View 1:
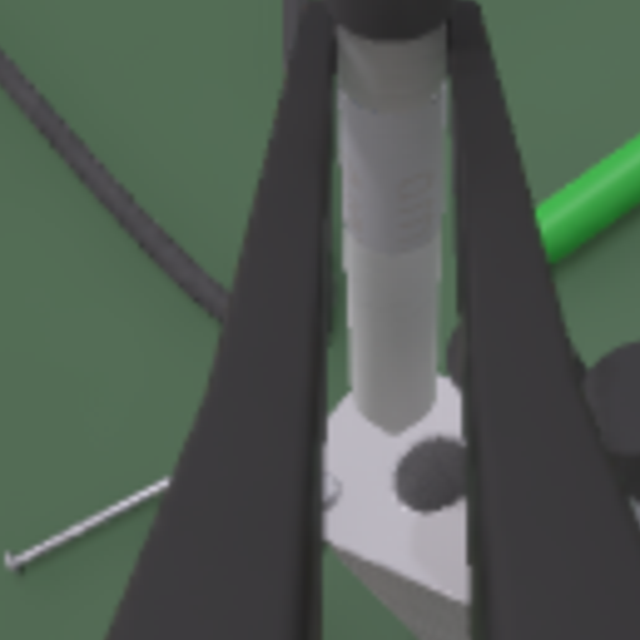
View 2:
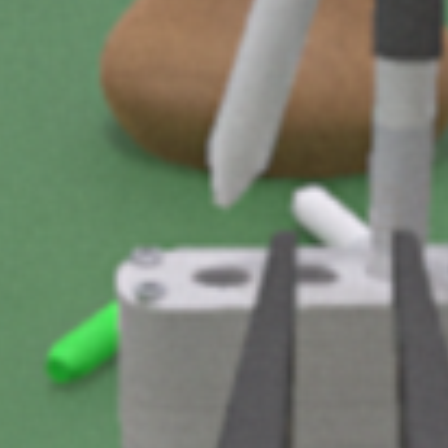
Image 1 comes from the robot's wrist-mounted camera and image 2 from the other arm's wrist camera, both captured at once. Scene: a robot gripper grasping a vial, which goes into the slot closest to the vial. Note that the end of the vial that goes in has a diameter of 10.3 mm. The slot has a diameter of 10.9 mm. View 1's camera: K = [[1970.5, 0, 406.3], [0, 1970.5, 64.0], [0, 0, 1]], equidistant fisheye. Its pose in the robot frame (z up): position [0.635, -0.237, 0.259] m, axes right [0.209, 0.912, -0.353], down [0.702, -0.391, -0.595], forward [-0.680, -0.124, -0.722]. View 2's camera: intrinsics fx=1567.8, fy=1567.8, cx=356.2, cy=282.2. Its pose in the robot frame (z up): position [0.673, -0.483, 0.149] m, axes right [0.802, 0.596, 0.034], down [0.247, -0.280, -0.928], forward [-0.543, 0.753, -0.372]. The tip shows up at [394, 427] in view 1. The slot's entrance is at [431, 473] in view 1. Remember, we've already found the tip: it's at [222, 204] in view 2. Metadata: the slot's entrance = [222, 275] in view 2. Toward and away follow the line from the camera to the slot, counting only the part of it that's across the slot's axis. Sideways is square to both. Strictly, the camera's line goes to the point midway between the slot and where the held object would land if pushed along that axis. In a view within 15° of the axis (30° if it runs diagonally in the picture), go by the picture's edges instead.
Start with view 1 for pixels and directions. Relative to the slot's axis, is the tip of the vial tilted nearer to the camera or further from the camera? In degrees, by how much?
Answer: Further, 12°

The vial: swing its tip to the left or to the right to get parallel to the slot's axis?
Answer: Right

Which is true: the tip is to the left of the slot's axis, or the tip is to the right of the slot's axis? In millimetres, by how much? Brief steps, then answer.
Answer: Tip at [394, 427], slot at [431, 473]
Gap along the axis ≈ 13.4 mm
Pushed straight in, it lands at [431, 473]
Its miss has a component of 0.5 px to the left
Scale that way ≈ 7.72 px/mm
Offset = 0.5 / 7.72 = 0.1 mm
Answer: Left, 0.1 mm

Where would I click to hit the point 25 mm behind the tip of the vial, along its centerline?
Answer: [393, 323]

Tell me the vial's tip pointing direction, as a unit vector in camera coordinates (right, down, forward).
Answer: [0.00, 0.63, 0.78]

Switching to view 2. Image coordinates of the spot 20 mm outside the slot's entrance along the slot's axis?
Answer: [222, 168]

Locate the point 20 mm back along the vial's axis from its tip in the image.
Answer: [256, 95]

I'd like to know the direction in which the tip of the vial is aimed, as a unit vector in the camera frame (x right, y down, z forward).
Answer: [-0.31, 0.94, 0.14]

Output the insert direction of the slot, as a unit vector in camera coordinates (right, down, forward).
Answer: [-0.03, 0.93, 0.37]

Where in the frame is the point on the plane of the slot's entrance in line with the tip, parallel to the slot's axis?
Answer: [222, 275]
